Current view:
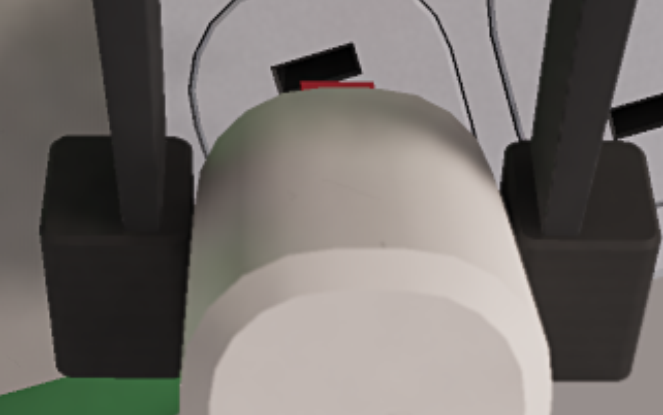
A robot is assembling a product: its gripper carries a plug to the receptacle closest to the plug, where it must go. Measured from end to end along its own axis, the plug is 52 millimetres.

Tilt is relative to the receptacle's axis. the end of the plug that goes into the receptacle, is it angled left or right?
left

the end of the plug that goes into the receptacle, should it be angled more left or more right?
right

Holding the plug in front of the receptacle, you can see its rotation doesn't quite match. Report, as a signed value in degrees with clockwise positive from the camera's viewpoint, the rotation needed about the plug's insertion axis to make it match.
-18 degrees

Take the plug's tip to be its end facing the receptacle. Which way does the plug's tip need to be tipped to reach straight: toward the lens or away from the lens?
Away from the lens, by 4°.

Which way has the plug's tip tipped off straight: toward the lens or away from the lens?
Toward the lens, by 4°.

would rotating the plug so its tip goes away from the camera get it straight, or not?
yes
